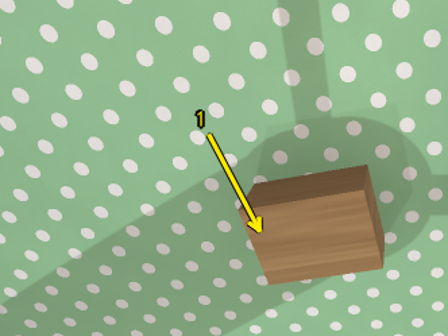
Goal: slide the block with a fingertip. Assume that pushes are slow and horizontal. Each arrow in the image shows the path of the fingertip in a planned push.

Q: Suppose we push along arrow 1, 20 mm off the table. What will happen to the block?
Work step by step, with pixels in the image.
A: The push goes from (209, 135) to (259, 230).
In the image, it goes mostly down.
The center of mass is at (317, 225). Projected to the push's height, it's at (315, 232).
The push's line passes left of the center of mass.
Pushing down, left of the center of mass, turns it counterclockwise.
Answer: It slides, and turns counterclockwise by about 30° (seen from above).
